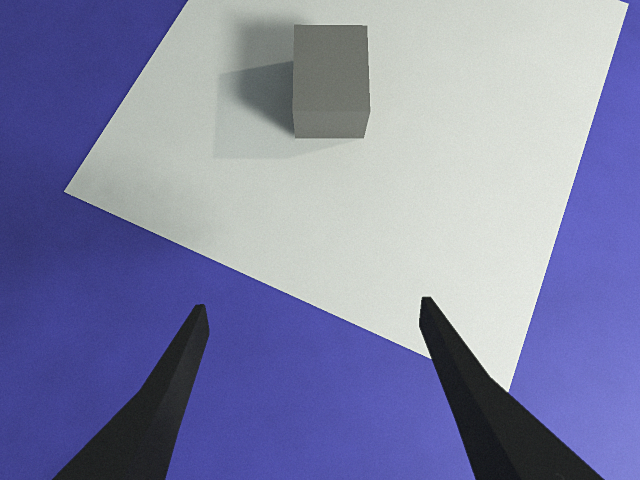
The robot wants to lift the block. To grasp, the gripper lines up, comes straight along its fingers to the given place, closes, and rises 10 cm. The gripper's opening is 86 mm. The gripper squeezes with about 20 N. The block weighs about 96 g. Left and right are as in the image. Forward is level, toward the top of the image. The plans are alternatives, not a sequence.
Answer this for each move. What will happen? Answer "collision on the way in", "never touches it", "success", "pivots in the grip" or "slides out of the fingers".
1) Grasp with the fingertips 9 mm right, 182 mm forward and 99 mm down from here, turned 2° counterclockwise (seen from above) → collision on the way in
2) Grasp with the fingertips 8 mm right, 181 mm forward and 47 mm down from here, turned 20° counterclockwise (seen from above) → never touches it
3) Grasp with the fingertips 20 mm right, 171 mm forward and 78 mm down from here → success
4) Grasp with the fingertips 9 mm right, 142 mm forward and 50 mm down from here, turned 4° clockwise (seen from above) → never touches it
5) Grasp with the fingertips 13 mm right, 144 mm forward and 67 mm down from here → success
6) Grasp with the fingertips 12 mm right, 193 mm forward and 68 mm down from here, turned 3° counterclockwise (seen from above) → success
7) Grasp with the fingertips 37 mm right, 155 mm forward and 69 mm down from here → collision on the way in
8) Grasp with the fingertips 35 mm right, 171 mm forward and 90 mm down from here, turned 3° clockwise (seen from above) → collision on the way in
